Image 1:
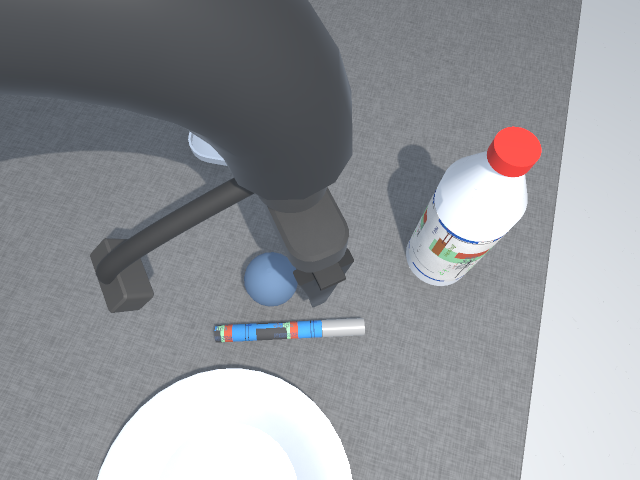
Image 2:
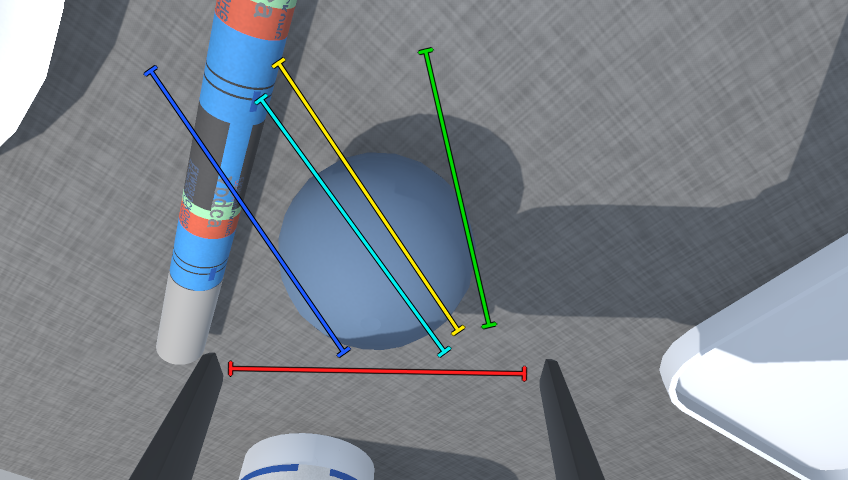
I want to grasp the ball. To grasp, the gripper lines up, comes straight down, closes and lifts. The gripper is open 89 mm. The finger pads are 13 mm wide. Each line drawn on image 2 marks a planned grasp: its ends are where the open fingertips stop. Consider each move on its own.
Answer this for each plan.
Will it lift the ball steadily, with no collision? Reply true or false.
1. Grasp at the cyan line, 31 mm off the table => true
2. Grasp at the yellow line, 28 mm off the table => true
